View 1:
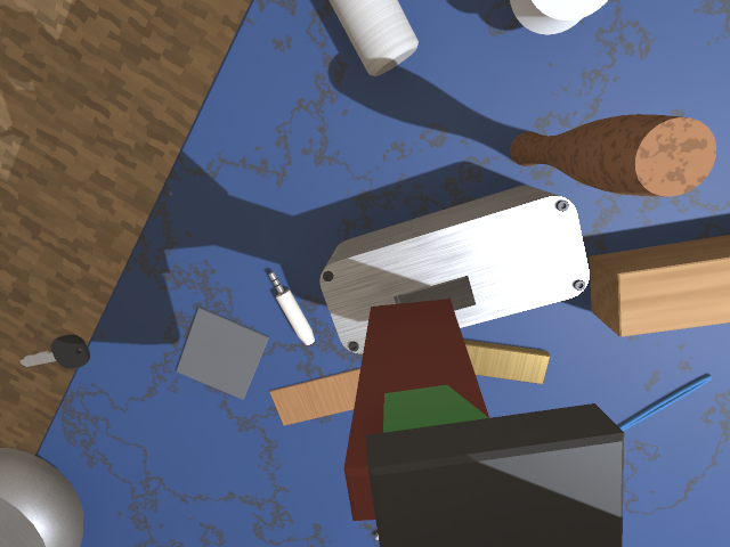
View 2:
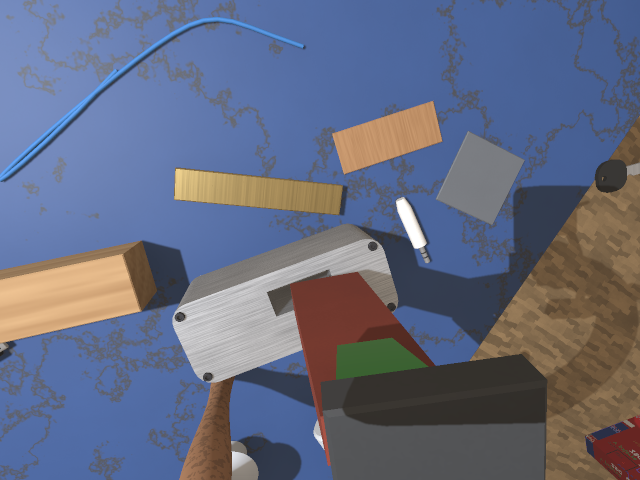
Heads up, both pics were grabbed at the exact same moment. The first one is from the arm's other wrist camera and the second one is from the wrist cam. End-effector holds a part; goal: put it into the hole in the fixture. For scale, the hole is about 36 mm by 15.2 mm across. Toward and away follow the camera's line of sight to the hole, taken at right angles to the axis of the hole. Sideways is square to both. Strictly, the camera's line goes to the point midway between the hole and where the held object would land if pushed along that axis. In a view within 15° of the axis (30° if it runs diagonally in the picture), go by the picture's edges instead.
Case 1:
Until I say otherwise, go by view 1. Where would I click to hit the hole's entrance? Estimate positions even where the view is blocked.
(434, 300)

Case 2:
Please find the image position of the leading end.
(411, 316)

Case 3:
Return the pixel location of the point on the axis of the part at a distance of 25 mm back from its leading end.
(413, 340)

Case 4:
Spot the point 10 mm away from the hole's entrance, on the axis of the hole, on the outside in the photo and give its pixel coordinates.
(436, 308)

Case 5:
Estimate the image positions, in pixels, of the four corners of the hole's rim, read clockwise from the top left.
(393, 296), (467, 275), (476, 304), (402, 324)

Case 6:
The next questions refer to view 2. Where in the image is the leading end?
(325, 290)

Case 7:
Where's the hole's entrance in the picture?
(302, 292)

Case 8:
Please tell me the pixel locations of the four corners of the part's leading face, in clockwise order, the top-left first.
(292, 284), (355, 273), (357, 295), (295, 307)

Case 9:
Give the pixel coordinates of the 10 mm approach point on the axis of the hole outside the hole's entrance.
(304, 299)

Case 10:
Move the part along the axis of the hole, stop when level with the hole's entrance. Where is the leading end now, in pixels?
(322, 284)

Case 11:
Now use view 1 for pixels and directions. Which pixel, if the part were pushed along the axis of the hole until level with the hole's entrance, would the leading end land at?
(411, 308)

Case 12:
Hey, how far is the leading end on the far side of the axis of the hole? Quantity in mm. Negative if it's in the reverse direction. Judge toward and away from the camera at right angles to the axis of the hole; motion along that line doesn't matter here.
+2.5

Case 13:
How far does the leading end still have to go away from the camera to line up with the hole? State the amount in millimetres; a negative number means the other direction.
-2.5

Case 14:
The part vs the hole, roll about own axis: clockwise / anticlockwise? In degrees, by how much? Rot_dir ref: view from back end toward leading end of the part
10.8° clockwise

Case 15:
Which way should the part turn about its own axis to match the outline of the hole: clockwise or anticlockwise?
Anticlockwise

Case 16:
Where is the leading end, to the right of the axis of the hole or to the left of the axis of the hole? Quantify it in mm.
11.6 mm left

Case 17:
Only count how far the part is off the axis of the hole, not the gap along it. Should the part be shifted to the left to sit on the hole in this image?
No
